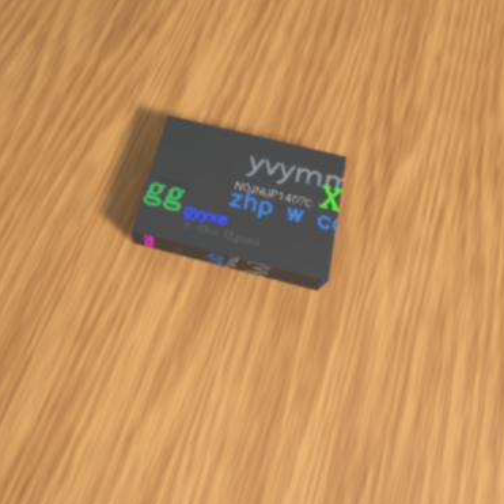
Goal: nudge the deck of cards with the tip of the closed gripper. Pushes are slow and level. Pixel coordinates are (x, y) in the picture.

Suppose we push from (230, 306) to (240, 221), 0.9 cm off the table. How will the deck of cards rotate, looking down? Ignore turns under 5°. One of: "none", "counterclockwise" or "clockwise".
none
